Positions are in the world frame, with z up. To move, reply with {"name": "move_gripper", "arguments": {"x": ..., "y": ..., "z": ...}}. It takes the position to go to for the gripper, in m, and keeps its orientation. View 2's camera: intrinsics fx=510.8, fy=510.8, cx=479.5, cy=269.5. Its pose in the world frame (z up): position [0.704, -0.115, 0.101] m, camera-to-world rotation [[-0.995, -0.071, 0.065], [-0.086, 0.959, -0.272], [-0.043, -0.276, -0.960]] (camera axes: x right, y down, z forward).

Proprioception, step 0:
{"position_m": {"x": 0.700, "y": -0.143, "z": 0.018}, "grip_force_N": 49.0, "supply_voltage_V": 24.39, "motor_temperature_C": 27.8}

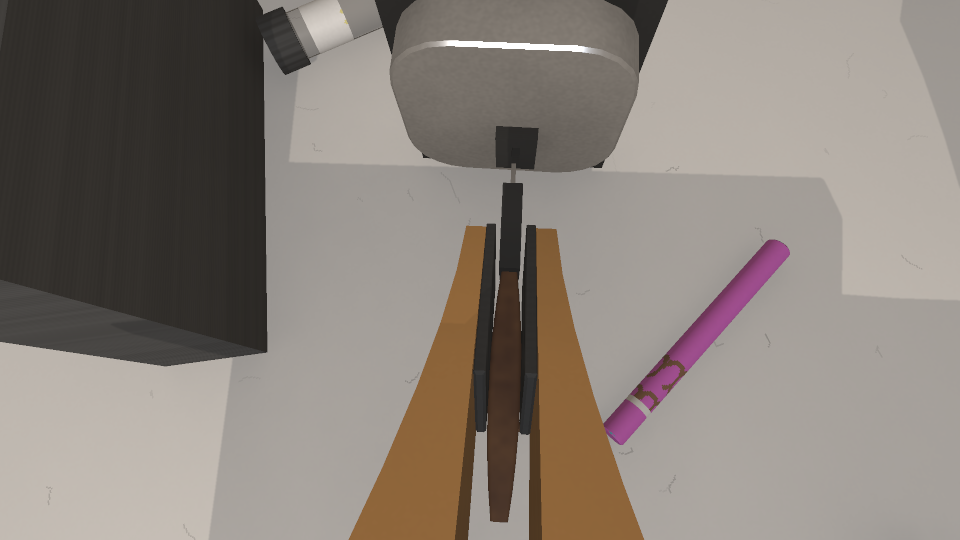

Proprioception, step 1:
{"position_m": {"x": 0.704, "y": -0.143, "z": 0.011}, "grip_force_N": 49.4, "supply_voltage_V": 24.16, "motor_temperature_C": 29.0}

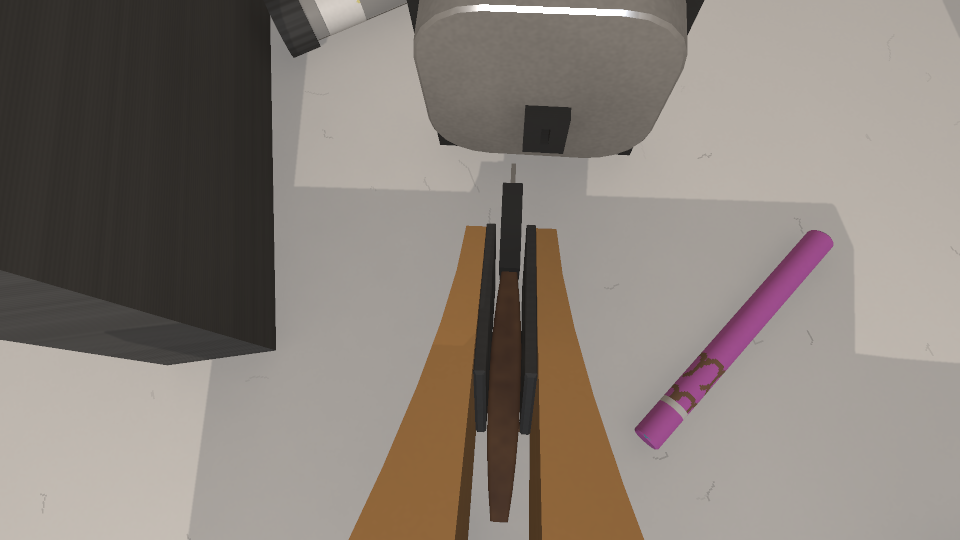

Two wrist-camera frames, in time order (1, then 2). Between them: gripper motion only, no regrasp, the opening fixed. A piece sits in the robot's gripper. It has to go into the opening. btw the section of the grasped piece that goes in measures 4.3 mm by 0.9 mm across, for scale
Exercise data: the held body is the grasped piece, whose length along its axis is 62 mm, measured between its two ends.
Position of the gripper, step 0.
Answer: {"x": 0.700, "y": -0.143, "z": 0.018}

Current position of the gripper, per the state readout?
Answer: {"x": 0.704, "y": -0.143, "z": 0.011}

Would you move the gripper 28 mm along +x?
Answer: {"name": "move_gripper", "arguments": {"x": 0.732, "y": -0.143, "z": 0.011}}

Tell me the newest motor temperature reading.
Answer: 29.0 C
